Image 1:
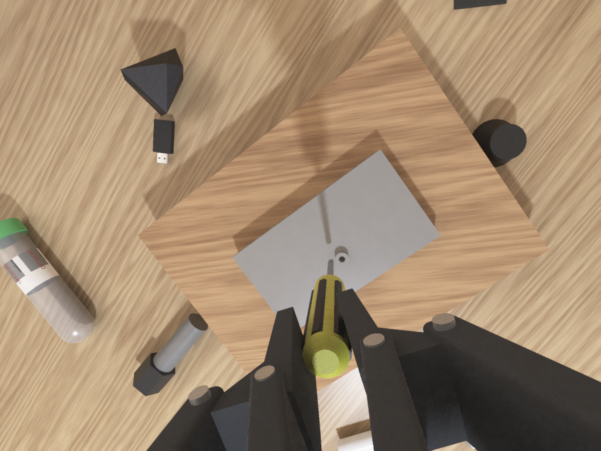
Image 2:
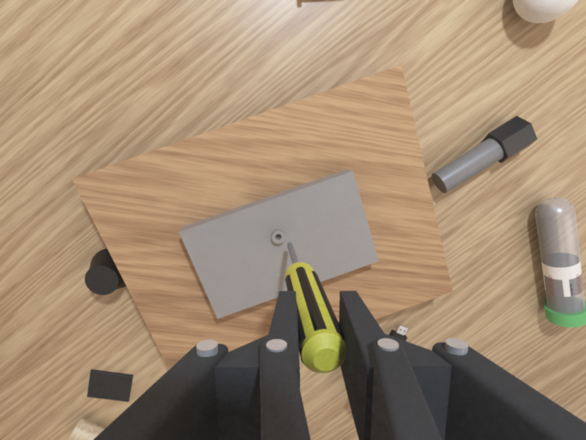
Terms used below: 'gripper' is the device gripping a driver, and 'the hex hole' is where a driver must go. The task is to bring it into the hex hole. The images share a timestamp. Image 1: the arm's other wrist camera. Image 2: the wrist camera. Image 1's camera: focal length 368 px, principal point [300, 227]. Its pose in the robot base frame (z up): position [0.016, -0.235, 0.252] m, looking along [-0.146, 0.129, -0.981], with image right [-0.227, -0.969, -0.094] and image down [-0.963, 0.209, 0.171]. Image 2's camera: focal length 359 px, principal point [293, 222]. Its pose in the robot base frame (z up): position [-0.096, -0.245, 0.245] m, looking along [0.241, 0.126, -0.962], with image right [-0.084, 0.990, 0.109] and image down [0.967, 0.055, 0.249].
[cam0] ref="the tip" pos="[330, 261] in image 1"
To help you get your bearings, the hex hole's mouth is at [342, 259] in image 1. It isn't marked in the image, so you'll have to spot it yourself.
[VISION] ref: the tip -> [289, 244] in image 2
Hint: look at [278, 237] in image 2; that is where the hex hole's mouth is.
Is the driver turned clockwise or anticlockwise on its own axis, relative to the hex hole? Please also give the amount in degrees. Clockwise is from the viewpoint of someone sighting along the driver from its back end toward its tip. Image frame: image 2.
Hard to tell from this view: somewhere between 52° clockwise and 10° clockwise. I'd look again from closer, or from another side.
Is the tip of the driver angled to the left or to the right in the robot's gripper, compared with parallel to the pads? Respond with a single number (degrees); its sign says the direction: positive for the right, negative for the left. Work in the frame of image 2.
-5
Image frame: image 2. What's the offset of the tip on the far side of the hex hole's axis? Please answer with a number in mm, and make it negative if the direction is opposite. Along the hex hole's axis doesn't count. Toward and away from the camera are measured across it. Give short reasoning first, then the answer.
Image 2: tip at [289, 244], hex hole at [278, 237]
Image 1: tip at [330, 261], hex hole at [342, 259]
Let g be the gap along the axis, d the offset away from image 2's camera, and s the offset to the right in image 2
s ≈ 5.0 mm
In image 2 it looks 5.4 mm out along the axis: 0.3 g + 0.95 d - 0.04 s = 5.4
In image 1 it looks 1.0 mm out along the axis: 0.25 g - 0.85 d + 0.45 s = 1.0
Solving: g = 7.3 mm, d = 3.6 mm
Final answer: +3.6
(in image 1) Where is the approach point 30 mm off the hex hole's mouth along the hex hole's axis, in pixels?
[342, 274]
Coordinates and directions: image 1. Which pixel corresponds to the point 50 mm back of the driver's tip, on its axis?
[329, 292]
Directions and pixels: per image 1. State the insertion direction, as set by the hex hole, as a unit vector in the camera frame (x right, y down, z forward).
[0.09, -0.17, 0.98]
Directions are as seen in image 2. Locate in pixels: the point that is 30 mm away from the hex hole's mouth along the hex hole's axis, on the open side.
[282, 254]
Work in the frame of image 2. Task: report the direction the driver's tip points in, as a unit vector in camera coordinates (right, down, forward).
[-0.11, -0.25, 0.96]
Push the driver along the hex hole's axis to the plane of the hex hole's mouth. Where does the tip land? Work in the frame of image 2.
[288, 240]
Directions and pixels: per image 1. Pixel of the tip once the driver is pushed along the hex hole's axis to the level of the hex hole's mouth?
[331, 258]
